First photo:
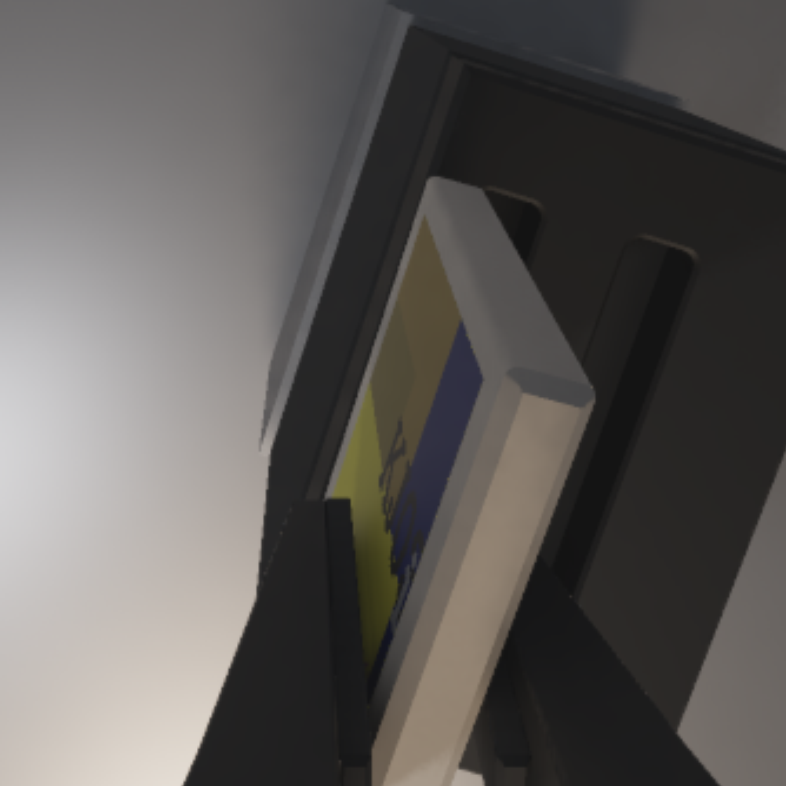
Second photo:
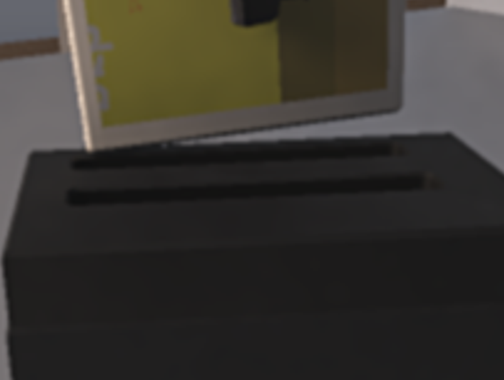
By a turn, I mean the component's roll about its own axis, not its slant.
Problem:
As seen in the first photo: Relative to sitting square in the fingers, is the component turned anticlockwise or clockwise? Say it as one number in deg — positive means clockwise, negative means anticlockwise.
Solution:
16
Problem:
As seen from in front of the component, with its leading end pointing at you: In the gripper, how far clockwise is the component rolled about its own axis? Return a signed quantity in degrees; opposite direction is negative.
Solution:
-16
